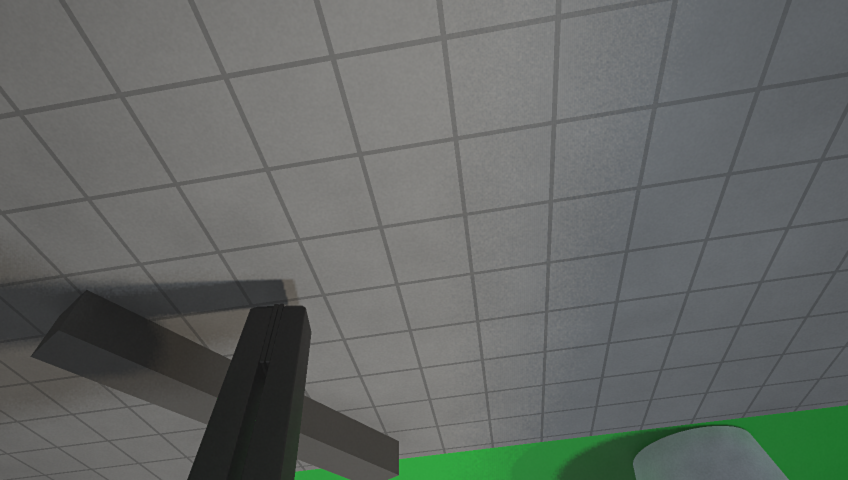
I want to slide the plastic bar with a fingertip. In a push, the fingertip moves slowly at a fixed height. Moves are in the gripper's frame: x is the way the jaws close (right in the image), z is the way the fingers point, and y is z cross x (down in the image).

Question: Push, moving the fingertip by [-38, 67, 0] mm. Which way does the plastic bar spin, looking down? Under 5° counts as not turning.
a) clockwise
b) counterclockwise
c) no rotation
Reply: b

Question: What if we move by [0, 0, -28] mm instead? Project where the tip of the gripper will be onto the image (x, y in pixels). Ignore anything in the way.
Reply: [261, 411]
